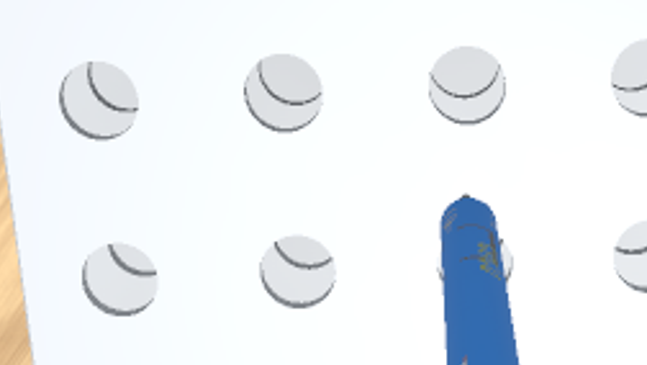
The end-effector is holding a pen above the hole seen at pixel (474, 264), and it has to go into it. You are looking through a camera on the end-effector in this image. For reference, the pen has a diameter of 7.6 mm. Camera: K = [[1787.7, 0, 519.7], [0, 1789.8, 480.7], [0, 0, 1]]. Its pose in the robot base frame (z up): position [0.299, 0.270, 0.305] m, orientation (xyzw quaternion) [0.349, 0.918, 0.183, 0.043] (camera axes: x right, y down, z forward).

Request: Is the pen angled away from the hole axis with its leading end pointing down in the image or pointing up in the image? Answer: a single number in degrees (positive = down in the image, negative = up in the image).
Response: -1
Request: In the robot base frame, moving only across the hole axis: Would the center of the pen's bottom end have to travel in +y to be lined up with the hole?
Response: Yes
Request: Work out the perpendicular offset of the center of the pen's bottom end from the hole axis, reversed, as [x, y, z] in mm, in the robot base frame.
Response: [6.3, 9.3, 0.0]
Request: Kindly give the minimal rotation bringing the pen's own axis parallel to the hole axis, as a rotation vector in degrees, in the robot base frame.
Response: [1, -1, 0]
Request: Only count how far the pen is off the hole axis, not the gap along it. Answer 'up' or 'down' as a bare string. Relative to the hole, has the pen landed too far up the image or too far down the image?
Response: up
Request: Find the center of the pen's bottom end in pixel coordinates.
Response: x=465, y=196
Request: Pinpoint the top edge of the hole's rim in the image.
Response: x=474, y=227
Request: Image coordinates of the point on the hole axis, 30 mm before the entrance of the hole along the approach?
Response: x=480, y=321
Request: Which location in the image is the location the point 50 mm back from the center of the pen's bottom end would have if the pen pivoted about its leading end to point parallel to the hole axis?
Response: x=474, y=287
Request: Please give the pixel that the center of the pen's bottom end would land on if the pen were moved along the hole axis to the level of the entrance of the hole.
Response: x=464, y=190
